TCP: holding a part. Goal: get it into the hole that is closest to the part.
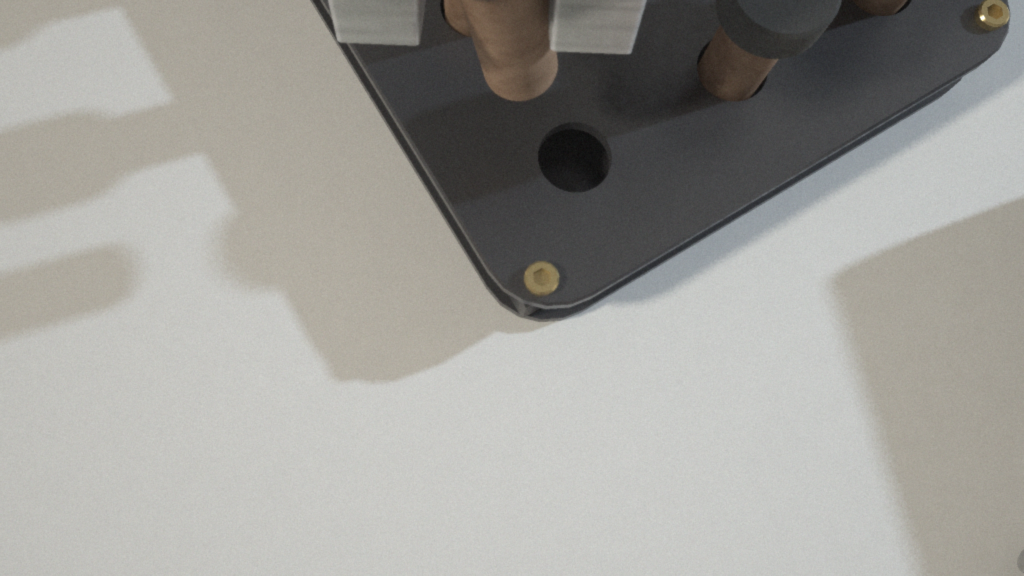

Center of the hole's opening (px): (574, 157)
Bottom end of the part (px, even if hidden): (520, 67)
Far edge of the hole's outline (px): (581, 123)
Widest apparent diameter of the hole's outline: 74 px
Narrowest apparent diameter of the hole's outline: 70 px
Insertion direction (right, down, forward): [-0.04, 0.21, 0.98]
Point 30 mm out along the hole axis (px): (607, 57)
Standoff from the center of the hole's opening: 15.9 mm
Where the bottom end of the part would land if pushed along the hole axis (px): (514, 119)
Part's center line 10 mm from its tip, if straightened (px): (525, 27)
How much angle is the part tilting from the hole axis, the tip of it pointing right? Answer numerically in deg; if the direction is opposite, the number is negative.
9
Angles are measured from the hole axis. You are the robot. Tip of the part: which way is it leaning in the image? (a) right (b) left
a
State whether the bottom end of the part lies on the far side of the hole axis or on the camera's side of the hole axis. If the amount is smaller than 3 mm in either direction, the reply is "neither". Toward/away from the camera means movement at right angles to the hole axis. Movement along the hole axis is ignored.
Far side
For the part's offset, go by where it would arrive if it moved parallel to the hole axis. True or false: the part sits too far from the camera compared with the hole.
True
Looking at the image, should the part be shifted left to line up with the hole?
No
